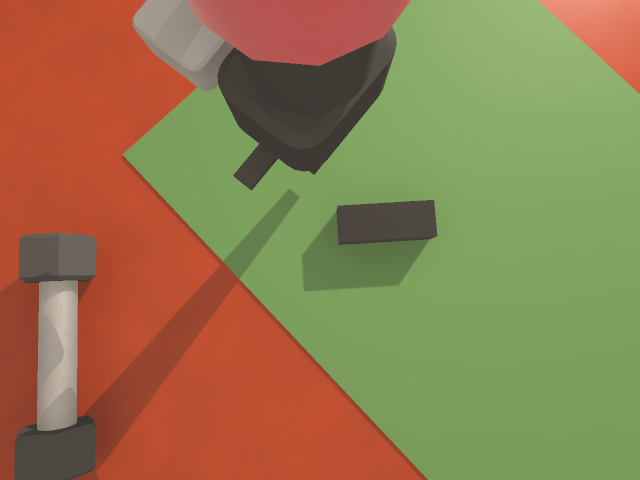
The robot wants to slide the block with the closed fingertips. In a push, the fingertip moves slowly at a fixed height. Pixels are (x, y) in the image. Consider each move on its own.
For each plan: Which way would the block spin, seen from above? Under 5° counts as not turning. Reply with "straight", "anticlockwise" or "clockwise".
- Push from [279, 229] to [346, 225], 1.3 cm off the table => straight
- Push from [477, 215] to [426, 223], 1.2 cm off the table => straight
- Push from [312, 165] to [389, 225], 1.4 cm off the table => anticlockwise
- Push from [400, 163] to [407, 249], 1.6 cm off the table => clockwise
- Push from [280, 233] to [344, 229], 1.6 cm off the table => straight
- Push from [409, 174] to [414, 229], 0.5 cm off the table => clockwise
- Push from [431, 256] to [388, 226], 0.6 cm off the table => anticlockwise
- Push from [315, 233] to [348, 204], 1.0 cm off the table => clockwise
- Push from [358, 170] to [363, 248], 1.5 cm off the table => anticlockwise
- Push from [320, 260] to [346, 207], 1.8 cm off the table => clockwise
